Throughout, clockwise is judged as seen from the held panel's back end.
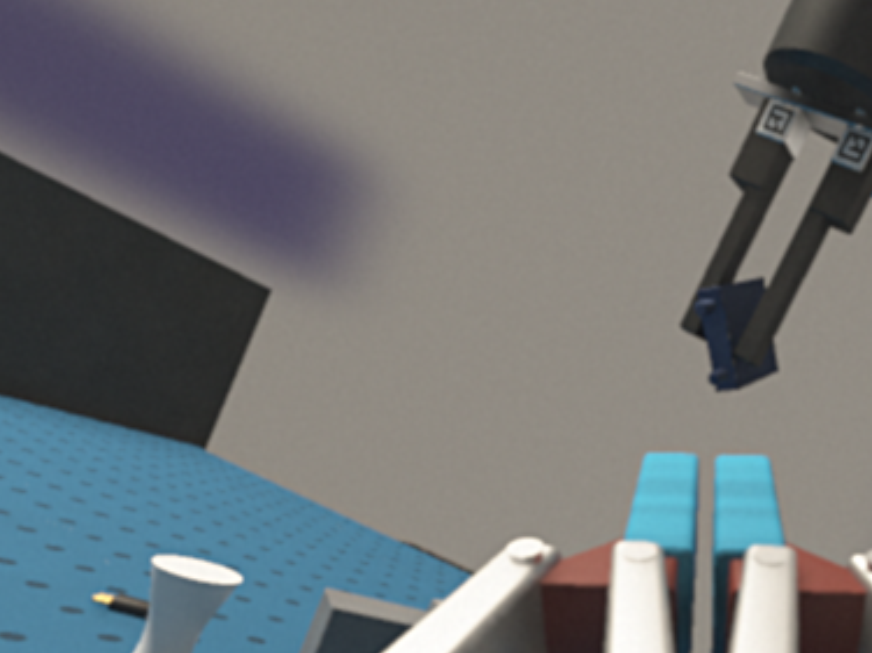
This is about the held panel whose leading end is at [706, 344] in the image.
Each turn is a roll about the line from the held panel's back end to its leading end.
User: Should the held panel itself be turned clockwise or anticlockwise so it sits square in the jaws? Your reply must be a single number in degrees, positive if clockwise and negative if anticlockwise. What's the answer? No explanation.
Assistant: -31
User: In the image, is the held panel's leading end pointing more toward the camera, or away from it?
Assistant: toward
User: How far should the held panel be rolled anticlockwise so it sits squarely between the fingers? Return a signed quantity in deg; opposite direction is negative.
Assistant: 31
